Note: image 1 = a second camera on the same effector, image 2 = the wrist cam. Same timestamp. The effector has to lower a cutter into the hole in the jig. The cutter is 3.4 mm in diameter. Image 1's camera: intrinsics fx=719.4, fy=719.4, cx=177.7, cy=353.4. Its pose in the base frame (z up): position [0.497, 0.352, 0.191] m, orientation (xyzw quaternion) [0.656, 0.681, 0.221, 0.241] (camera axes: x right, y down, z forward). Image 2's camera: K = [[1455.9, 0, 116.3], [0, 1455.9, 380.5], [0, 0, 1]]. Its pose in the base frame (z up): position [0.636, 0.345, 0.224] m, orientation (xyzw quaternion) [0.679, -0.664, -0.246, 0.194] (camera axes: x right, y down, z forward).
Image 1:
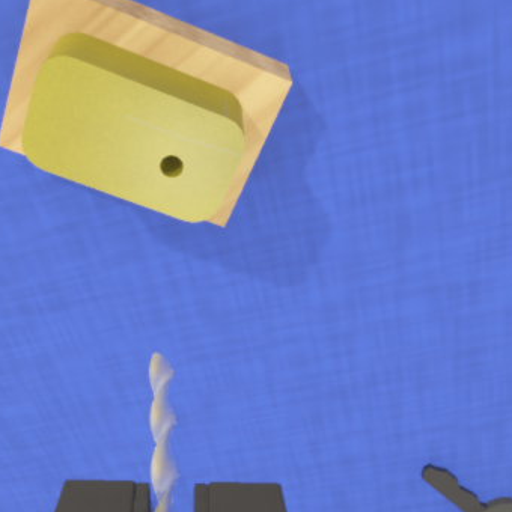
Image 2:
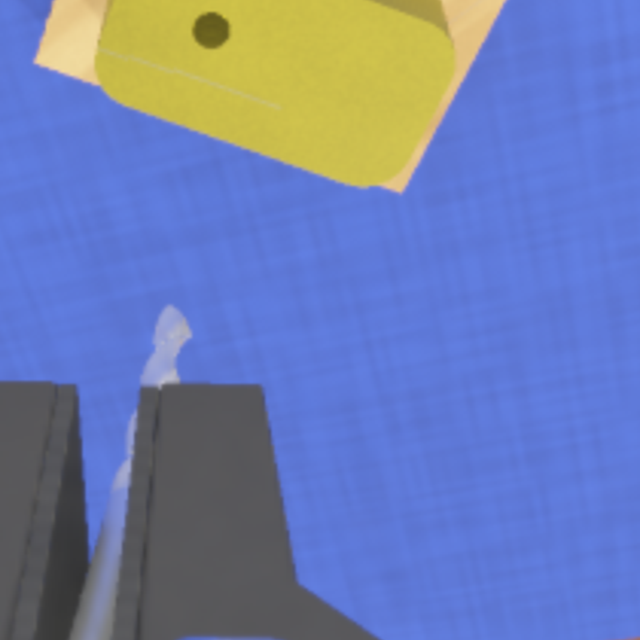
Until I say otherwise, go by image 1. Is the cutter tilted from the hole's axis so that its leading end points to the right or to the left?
Left
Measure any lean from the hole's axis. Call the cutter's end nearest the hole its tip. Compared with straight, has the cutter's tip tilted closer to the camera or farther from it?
Closer to the camera.
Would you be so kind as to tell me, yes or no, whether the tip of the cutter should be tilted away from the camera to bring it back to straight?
Yes
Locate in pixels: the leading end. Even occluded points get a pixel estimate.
(160, 360)
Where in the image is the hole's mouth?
(171, 166)
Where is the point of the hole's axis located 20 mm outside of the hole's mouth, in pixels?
(166, 209)
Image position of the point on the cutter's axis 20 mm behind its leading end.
(164, 473)
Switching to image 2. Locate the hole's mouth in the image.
(211, 31)
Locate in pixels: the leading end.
(176, 319)
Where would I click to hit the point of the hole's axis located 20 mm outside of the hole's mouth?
(207, 97)
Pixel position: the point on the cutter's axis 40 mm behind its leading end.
(106, 596)
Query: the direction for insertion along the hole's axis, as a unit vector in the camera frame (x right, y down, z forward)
[0.08, -0.59, 0.80]
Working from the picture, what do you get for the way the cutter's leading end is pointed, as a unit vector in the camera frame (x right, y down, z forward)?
[0.16, -0.52, 0.84]
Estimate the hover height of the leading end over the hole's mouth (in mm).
67.0 mm
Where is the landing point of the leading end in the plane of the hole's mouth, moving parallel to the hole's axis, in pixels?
(199, 33)
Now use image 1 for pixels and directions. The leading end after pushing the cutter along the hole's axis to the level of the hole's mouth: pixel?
(178, 165)
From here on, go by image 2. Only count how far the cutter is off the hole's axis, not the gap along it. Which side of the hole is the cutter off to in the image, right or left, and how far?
Left, 1.5 mm
